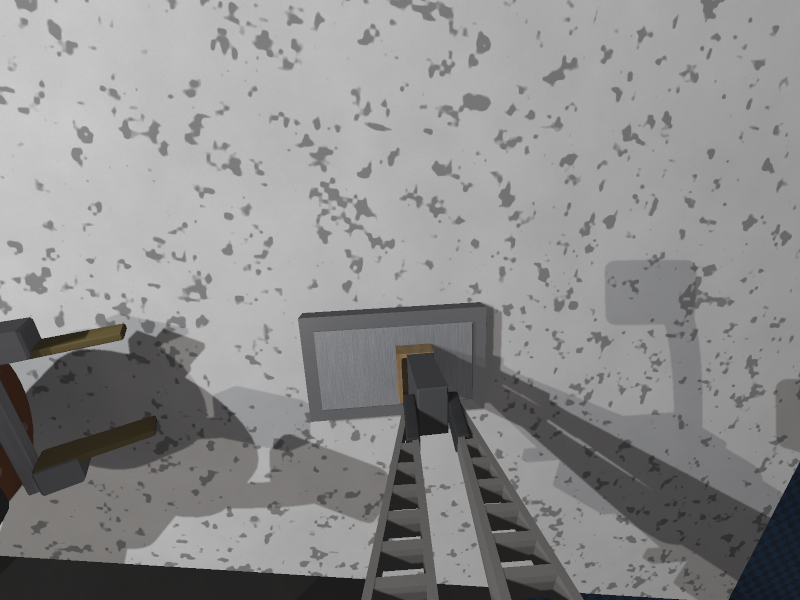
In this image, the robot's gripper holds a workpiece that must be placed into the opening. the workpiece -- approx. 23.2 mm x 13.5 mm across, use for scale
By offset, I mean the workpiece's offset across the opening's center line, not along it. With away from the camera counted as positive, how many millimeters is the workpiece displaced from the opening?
-3.1 mm
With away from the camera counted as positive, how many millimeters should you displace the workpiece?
3.1 mm
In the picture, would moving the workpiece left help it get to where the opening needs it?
Yes
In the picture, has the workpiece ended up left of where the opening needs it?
No
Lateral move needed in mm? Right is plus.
-2.7 mm
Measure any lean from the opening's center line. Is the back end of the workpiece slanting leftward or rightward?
It slants rightward.
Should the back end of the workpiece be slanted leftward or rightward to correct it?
It should be slanted leftward.
